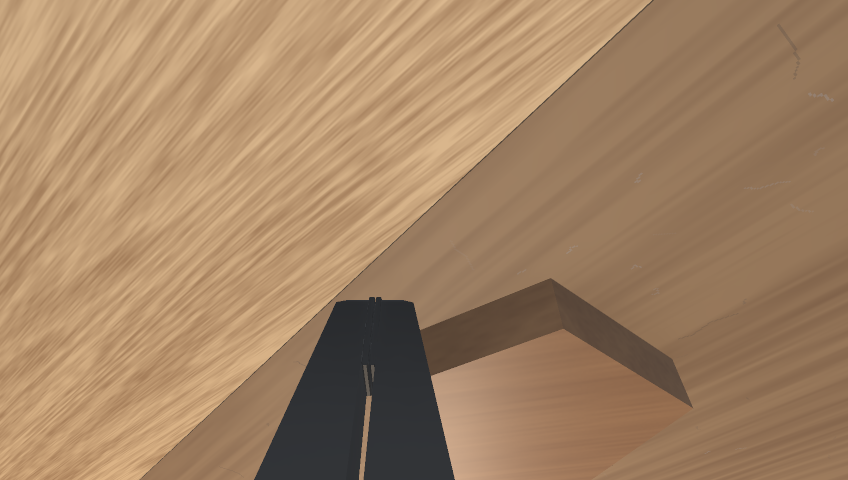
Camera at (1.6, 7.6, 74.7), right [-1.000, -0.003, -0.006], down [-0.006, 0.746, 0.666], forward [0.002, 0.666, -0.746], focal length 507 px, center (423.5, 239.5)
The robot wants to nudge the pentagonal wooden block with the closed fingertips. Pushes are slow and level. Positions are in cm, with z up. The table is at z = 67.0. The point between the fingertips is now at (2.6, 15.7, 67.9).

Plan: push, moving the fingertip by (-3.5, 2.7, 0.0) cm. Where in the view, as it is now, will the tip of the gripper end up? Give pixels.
(528, 387)

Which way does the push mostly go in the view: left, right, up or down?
right

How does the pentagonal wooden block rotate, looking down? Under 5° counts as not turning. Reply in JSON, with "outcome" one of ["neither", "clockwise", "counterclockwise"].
{"outcome": "clockwise"}
